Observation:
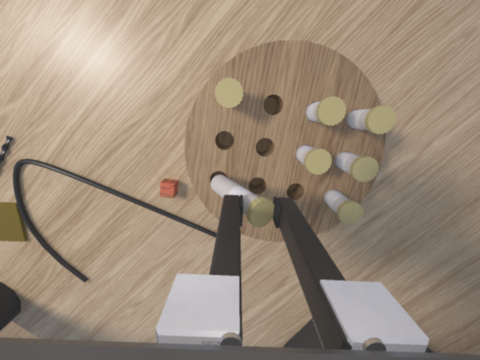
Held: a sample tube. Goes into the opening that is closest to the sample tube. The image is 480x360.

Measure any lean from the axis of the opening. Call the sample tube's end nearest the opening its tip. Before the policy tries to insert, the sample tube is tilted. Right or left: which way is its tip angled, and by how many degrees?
Left, 30 degrees
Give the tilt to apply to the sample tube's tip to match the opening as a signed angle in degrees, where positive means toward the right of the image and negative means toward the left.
+30°
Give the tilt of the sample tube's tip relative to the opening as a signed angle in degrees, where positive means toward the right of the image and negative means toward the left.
-30°
